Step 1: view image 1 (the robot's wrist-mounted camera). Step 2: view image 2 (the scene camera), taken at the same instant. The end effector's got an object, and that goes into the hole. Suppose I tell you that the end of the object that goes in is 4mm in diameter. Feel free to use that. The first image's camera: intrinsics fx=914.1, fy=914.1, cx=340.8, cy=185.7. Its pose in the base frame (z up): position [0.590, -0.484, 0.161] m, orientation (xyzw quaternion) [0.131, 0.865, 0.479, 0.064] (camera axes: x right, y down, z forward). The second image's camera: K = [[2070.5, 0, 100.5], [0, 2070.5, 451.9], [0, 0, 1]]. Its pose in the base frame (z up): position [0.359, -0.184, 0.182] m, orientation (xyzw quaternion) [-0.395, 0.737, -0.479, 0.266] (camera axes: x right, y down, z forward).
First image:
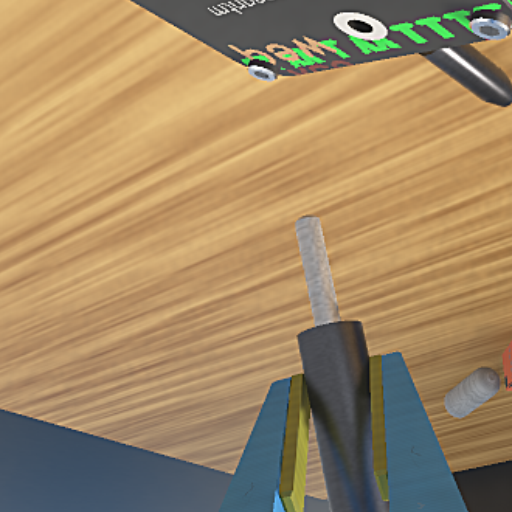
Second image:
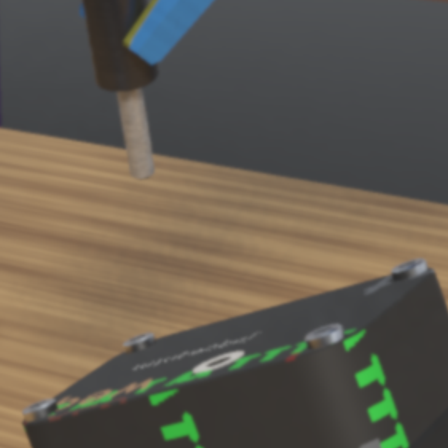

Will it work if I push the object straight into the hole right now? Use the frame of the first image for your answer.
No. Tilt the object's rear end 26.3° left and 8.2° away from the camera, pivoting on its tip. Shift the object 0.9 mm toward the camera. Then guide it straight in.
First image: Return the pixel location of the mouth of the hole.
(360,26)
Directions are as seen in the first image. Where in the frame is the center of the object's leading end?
(306,218)
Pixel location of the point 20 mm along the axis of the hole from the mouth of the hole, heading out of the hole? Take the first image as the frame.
(328,137)
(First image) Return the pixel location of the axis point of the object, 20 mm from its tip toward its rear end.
(332,343)
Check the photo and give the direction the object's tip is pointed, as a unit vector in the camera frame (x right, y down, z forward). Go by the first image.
[-0.20, -0.92, 0.34]
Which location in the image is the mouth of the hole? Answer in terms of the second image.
(218,362)
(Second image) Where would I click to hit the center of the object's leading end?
(142,175)
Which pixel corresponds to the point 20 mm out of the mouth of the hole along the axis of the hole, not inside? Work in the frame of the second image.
(176,249)
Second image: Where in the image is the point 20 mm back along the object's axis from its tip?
(125,65)
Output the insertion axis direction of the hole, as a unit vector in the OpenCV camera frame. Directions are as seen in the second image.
[0.35, 0.91, 0.19]
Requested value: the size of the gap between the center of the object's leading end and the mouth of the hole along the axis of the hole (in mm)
33.3
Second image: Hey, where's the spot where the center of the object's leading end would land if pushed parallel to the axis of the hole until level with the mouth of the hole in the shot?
(213,364)
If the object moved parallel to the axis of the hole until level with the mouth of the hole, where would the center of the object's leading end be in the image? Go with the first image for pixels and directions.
(361,29)
